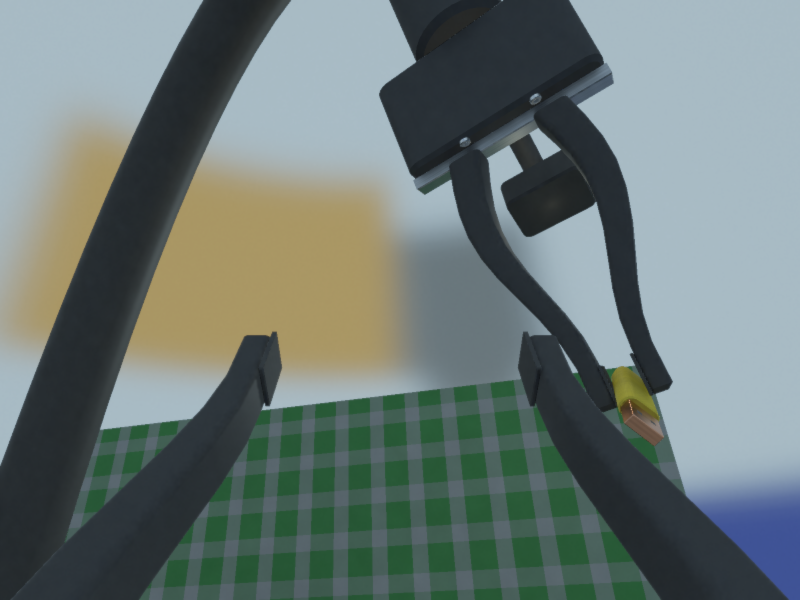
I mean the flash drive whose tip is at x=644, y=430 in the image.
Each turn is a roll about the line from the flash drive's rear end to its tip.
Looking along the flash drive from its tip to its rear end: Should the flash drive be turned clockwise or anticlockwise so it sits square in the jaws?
clockwise
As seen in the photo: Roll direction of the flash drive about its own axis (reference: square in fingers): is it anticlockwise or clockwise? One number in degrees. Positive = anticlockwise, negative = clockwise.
+26
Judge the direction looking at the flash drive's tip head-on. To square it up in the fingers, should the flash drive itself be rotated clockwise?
yes
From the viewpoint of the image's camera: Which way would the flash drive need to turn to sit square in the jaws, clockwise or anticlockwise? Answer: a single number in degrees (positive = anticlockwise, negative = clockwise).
-26
